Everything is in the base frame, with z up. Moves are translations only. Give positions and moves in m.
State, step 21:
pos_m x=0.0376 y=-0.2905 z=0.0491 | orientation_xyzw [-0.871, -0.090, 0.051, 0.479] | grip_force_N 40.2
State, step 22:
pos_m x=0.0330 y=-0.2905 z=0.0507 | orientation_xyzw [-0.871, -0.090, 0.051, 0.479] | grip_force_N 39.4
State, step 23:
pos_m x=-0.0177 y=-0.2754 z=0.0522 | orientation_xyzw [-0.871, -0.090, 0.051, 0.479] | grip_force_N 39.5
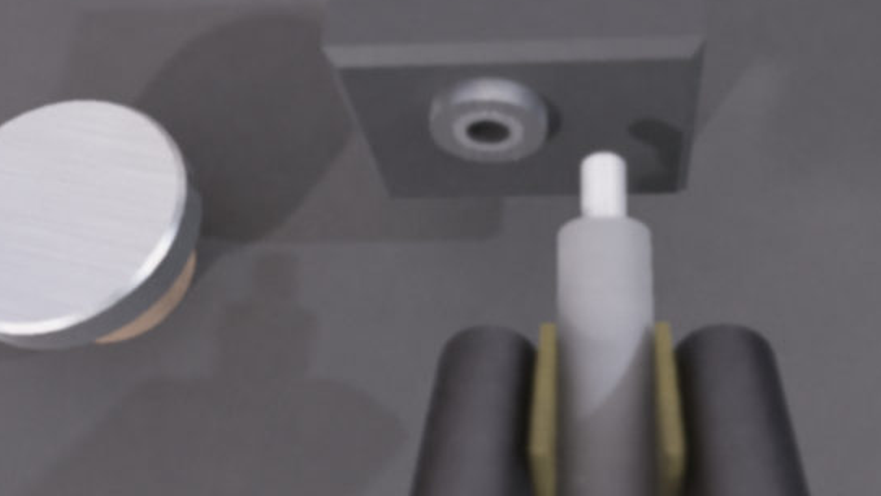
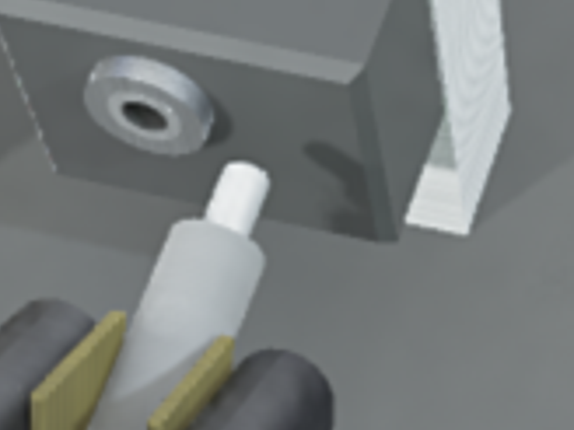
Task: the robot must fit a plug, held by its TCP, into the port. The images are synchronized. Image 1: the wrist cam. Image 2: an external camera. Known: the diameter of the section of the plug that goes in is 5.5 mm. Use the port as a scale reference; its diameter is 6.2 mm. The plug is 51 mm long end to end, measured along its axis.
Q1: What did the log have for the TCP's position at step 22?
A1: x=0.0330 y=-0.2905 z=0.0507
